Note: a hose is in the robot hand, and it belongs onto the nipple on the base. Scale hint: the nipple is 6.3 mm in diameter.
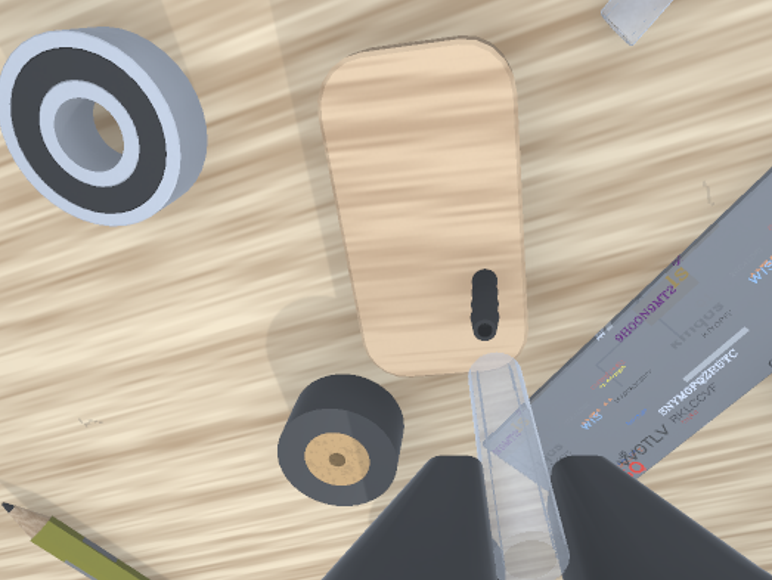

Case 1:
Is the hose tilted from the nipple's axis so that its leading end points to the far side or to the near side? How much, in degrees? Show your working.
Leading end at (494,375)
30 mm back along its center line: (514,476)
If it were straight, that would be at (497,475)
The difference has a component of 1.1 px to the far side
At about 5.46 px/mm, that's 1.1 / 5.46 = 0.2 mm
Its tail end leans asin(0.2 / 30) = 0° that way
So: 0 degrees
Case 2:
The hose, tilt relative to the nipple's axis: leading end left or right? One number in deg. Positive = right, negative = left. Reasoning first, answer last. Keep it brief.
Leading end at (494,375)
30 mm back along its center line: (514,476)
If it were straight, that would be at (497,475)
The difference has a component of 16.3 px right
At about 6.93 px/mm, that's 16.3 / 6.93 = 2.4 mm
Its tail end leans asin(2.4 / 30) = 5° that way, so its leading end points left
So: -5
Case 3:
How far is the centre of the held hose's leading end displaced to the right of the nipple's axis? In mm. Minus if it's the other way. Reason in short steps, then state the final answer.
Leading end at (494,375), nipple at (484,330)
Gap along the axis ≈ 19.5 mm
Pushed straight on, it lands at (493,329)
Its miss has a component of 8.5 px right
Scale that way ≈ 4.82 px/mm
Offset = 8.5 / 4.82 = 1.8 mm
So: 1.8
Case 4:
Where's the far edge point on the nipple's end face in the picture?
(485,341)
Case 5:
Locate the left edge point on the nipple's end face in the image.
(473,330)
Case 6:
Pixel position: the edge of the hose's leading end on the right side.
(521,373)
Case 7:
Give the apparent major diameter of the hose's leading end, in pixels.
54
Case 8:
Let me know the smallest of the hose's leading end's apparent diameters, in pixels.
46
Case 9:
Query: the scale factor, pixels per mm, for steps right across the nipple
4.8
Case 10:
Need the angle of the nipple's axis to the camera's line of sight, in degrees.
25
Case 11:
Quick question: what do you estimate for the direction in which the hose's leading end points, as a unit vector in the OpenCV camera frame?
[-0.01, -0.55, 0.84]
